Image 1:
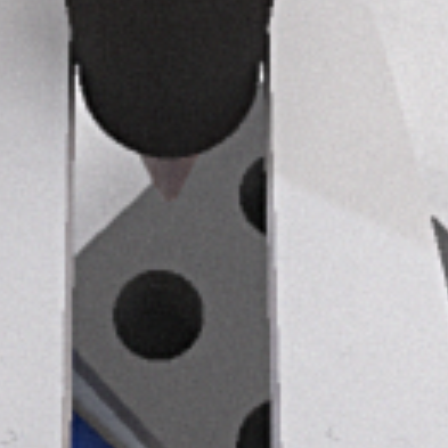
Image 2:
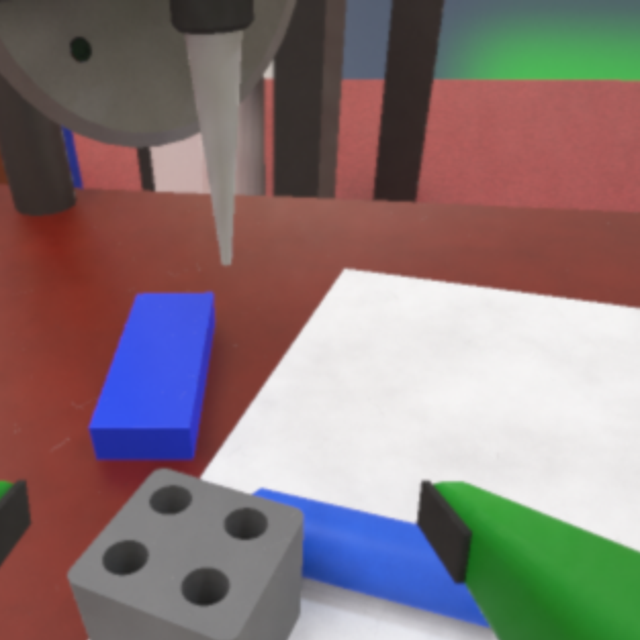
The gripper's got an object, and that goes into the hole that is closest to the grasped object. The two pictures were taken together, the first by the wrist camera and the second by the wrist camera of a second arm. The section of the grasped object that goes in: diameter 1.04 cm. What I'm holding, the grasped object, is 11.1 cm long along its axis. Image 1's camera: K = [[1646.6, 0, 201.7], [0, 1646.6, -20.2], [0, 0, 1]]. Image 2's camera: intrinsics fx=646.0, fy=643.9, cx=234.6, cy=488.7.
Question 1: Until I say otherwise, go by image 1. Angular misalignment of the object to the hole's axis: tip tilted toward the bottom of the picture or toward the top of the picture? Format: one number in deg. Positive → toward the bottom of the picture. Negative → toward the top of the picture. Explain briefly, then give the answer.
Tip at (168, 192)
50 mm back along its center line: (169, 49)
If it were straight, that would be at (168, 49)
The difference has a component of 0.0 px toward the top of the picture
At about 12.24 px/mm, that's 0.0 / 12.24 = 0.0 mm
Its top leans asin(0.0 / 50) = 0° that way
=> 0
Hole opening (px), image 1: (158, 315)
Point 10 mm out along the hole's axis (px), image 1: (158, 304)
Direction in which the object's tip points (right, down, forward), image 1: [-0.02, 0.34, 0.94]
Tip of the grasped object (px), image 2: (226, 263)
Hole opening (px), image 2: (245, 523)
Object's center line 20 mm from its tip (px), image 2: (221, 168)
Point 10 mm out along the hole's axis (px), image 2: (244, 500)
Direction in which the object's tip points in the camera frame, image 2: [0.05, 0.73, 0.68]
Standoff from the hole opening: 84.7 mm
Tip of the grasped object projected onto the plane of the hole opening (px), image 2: (241, 525)
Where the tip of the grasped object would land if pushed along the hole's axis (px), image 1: (169, 314)
